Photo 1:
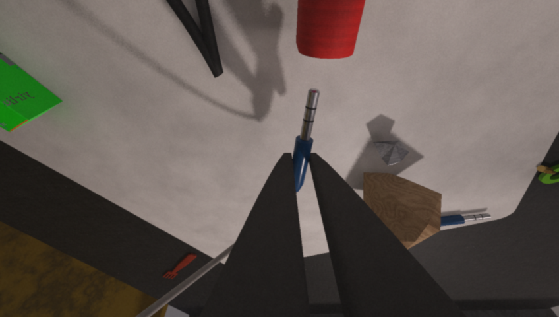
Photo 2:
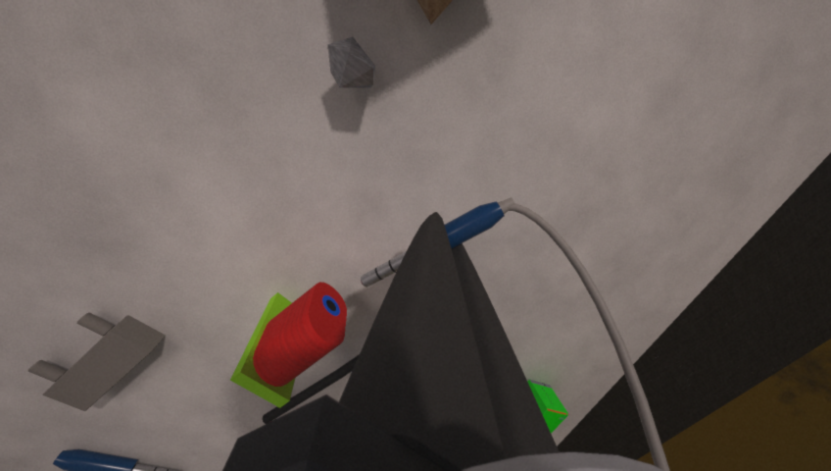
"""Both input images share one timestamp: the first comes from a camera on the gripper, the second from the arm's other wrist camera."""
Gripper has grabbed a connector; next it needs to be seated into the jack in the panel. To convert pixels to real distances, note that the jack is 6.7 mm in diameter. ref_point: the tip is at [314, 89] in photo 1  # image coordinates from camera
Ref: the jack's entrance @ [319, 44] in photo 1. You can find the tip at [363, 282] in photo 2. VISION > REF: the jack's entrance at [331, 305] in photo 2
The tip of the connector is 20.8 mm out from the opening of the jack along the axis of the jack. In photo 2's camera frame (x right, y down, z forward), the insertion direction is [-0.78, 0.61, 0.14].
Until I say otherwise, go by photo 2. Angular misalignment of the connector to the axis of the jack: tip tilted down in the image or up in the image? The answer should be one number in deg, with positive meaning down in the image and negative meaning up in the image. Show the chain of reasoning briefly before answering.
Tip at [363, 282]
50 mm back along its center line: [456, 232]
If it were straight, that would be at [446, 217]
The difference has a component of 17.1 px down in the image
At about 2.24 px/mm, that's 17.1 / 2.24 = 7.6 mm
Its rear end leans asin(7.6 / 50) = 9° that way, so its tip points up in the image
So: -9
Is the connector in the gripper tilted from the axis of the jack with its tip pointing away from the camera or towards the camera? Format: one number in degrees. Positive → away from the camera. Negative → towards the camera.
+4
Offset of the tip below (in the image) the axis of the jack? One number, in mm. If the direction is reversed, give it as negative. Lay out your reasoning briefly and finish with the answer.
Tip at [363, 282], jack at [331, 305]
Gap along the axis ≈ 20.8 mm
Pushed straight in, it lands at [330, 306]
Its miss has a component of 0.8 px down in the image
Scale that way ≈ 2.05 px/mm
Offset = 0.8 / 2.05 = 0.4 mm
So: +0.4
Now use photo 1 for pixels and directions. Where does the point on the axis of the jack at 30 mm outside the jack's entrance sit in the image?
[312, 104]
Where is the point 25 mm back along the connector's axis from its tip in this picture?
[306, 131]
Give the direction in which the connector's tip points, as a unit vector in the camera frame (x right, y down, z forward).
[0.10, -0.82, -0.56]
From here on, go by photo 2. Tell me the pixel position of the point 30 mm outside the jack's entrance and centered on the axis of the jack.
[378, 269]
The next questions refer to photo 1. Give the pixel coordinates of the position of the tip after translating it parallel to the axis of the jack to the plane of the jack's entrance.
[320, 44]
